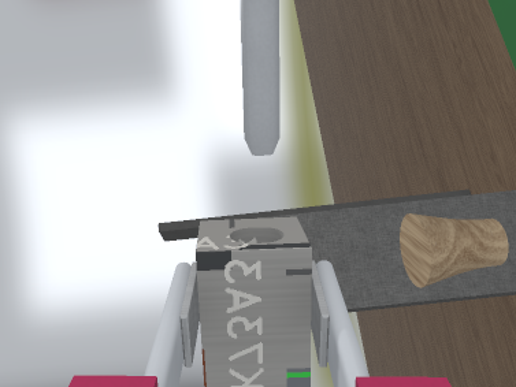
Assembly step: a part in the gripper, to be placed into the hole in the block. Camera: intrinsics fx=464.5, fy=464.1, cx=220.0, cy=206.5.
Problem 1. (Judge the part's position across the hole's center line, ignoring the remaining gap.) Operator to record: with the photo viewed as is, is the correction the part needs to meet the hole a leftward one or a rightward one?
Leftward
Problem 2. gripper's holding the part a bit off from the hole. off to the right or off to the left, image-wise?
to the right
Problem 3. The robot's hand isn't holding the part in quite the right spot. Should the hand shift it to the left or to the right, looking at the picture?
It should shift it to the left.
